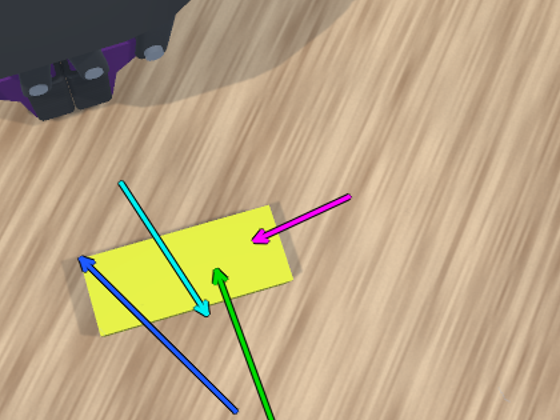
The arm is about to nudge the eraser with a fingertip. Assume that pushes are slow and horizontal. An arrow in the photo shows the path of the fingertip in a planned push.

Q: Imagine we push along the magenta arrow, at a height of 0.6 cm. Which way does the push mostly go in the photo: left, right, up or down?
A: left

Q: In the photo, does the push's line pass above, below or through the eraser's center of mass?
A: Through it

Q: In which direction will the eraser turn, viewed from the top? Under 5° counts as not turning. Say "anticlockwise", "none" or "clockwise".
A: none
